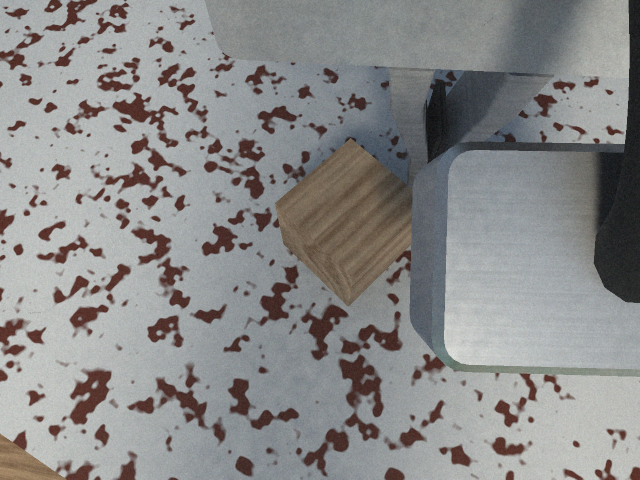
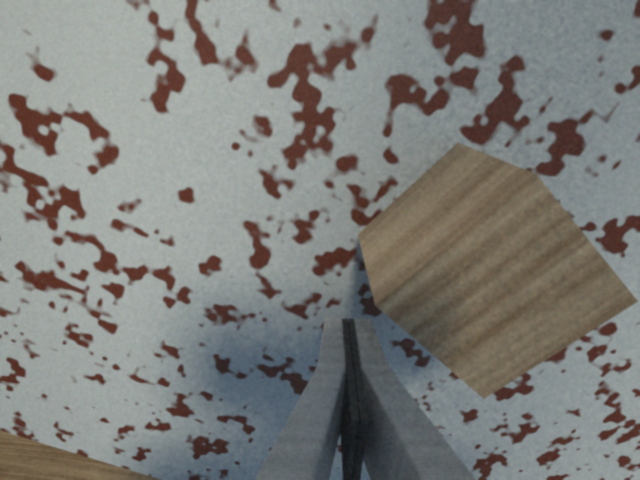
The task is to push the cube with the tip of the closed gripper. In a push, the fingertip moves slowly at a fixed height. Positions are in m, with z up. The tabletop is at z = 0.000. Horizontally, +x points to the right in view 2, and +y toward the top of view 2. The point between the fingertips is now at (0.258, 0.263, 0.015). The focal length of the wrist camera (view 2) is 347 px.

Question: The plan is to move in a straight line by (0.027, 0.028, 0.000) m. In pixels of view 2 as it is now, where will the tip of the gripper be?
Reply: (448, 268)

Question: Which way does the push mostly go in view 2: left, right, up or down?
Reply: right

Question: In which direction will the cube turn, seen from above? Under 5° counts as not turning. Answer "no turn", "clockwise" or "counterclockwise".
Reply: no turn

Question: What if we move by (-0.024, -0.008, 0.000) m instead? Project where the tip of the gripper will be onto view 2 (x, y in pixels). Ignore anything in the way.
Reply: (266, 370)

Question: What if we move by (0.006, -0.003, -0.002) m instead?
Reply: (363, 353)

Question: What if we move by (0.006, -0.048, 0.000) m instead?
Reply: (357, 457)

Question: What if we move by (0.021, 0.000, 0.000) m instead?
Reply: (416, 351)

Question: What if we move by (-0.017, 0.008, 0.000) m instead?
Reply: (288, 327)
